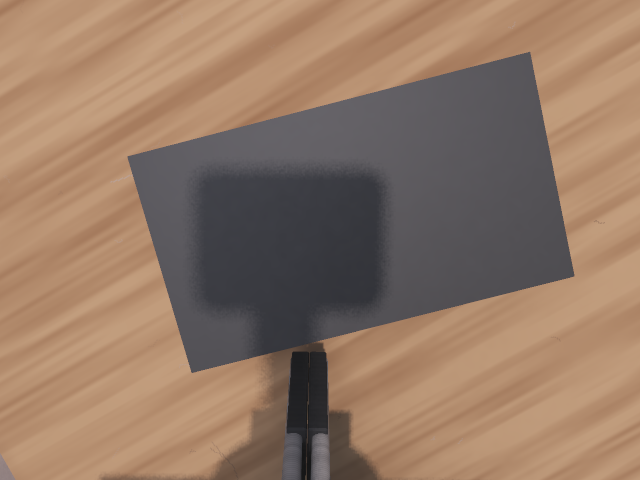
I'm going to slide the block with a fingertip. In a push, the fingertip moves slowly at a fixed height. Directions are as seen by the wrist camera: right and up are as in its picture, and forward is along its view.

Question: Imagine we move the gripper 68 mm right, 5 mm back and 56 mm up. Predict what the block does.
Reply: It slides, and turns counterclockwise by about 20° (seen from above).

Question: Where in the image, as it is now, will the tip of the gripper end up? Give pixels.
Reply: [519, 210]
